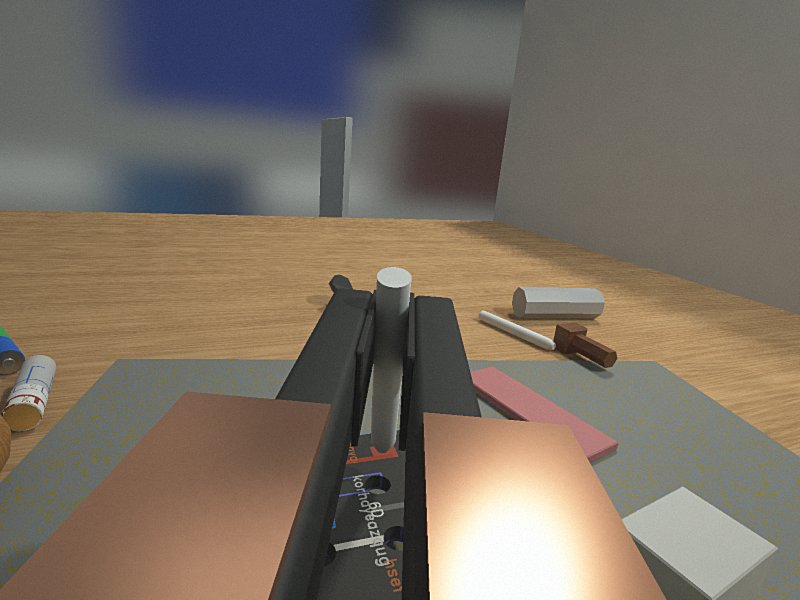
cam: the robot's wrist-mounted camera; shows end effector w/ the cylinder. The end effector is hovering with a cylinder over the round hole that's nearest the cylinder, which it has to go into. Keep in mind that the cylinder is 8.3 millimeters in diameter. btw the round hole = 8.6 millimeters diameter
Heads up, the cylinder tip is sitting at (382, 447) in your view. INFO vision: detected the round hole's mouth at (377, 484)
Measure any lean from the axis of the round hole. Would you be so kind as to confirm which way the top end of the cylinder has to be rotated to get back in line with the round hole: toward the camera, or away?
Away
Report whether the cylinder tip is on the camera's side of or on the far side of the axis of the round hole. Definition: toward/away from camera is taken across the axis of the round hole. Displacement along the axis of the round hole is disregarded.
far side
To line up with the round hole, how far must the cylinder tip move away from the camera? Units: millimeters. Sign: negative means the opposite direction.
-6
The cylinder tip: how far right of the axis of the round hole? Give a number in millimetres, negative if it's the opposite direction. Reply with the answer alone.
1
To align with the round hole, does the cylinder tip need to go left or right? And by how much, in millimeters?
1 mm left
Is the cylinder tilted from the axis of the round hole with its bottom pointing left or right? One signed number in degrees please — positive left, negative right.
-1
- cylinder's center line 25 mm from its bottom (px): (385, 399)
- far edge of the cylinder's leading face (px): (382, 441)
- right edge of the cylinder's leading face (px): (389, 447)
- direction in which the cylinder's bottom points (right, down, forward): [-0.06, 0.78, 0.62]
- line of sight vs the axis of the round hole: 49°
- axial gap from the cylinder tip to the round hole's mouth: 10 mm
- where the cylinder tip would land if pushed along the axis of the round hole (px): (380, 472)
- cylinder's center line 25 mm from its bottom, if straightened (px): (388, 381)
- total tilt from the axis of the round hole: 20°
